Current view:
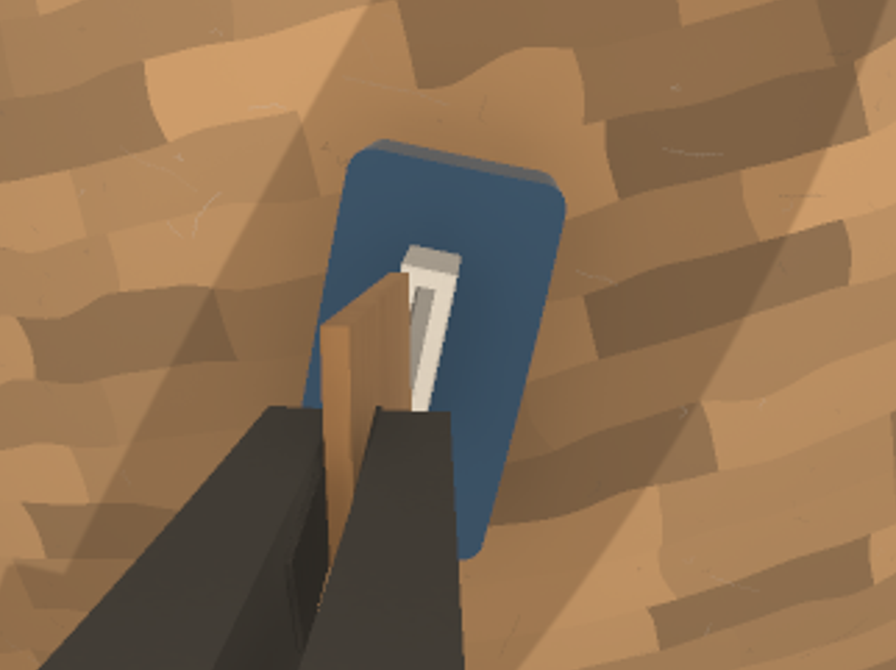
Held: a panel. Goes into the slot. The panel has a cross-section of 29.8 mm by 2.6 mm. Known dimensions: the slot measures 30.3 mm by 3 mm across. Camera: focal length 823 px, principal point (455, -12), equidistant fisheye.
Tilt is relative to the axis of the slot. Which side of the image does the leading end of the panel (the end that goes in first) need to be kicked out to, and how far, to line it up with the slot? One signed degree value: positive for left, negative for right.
4°

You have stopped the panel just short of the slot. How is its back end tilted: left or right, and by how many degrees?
Left, 4°

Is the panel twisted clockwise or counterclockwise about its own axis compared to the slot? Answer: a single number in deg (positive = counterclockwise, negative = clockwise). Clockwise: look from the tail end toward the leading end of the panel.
13

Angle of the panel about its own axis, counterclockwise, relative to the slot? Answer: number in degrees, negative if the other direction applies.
13

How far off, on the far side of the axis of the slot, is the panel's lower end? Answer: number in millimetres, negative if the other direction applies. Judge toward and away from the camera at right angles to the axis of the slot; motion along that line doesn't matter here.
-6.9

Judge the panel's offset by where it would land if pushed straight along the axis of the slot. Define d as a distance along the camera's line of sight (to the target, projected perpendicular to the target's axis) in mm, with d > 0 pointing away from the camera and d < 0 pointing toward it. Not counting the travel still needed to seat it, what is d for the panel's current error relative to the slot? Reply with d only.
-6.9

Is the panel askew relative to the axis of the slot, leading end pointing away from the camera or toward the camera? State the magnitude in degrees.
away, 6 degrees

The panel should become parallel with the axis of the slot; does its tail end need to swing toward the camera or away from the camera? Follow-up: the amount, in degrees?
away, 6 degrees
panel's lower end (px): (401, 380)
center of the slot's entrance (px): (407, 375)
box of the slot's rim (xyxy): [380, 285, 435, 458]
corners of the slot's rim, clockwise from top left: (416, 285), (435, 289), (398, 458), (380, 453)
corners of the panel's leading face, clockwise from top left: (389, 272), (409, 272), (413, 481), (394, 480)
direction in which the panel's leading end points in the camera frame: [0.09, 0.21, 0.97]
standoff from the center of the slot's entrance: 18.7 mm
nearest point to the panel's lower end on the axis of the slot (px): (392, 424)
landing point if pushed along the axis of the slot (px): (414, 336)
